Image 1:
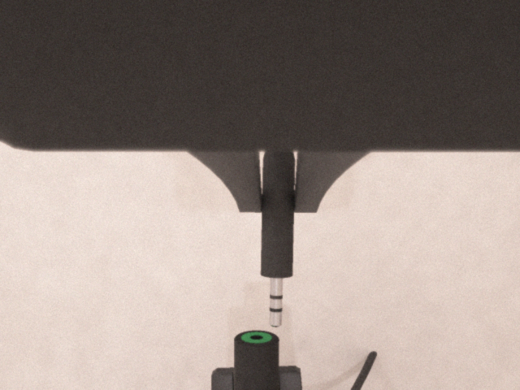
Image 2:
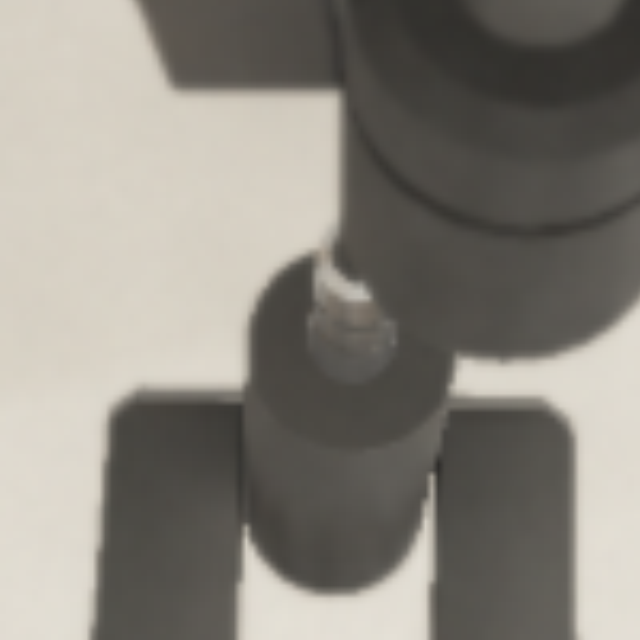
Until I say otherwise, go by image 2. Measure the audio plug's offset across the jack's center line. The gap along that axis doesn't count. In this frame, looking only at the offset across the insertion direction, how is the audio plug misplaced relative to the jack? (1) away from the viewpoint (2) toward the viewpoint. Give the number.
2
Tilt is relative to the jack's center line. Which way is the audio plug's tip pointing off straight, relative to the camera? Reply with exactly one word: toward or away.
toward
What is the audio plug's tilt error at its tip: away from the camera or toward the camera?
The tip is off by 2° toward the camera.
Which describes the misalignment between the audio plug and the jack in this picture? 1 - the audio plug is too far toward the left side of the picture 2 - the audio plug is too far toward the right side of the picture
1
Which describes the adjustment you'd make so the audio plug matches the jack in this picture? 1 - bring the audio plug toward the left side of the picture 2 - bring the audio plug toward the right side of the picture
2
